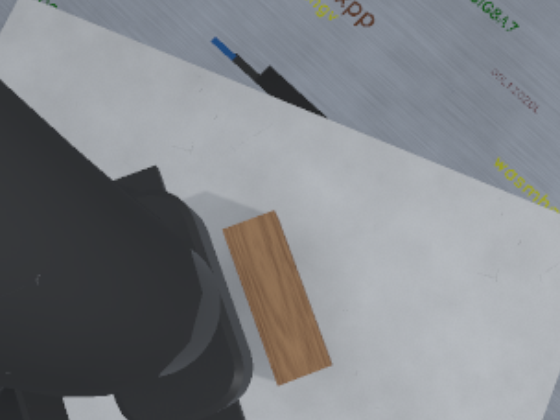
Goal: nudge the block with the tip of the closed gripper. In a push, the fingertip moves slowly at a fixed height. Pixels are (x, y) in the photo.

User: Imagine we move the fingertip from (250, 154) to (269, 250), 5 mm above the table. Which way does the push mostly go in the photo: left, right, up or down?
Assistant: down

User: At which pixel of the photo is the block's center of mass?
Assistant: (278, 297)

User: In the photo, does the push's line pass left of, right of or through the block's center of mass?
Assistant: Through it

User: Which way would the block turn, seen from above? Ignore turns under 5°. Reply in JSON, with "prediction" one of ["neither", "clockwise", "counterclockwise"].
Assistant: {"prediction": "neither"}
